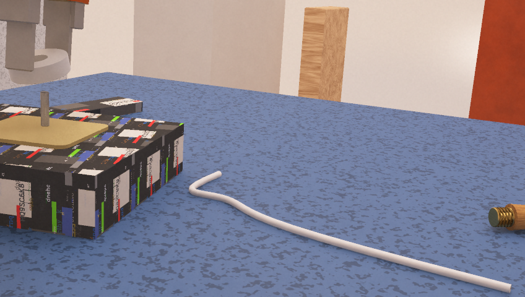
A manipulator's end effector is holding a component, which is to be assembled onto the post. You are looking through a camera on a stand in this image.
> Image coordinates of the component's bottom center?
[41, 73]
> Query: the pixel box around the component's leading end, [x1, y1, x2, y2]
[10, 63, 70, 84]
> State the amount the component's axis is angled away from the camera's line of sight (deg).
71.6
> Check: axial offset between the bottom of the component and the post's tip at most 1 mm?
No
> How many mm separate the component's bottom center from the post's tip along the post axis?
14.4 mm
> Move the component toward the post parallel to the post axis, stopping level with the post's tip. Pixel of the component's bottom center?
[41, 90]
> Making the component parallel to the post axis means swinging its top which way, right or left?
Right
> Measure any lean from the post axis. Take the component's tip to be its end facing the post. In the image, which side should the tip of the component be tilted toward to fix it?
Left
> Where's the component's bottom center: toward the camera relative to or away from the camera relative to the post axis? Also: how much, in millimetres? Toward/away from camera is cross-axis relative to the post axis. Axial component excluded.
Unclear from this view: probably between 9.0 mm toward and 11.0 mm away. I'd look again from closer, or from another side.
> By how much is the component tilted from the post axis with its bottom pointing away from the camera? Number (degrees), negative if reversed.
10.2
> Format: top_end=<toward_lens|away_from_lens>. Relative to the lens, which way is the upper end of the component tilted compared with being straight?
top_end=toward_lens
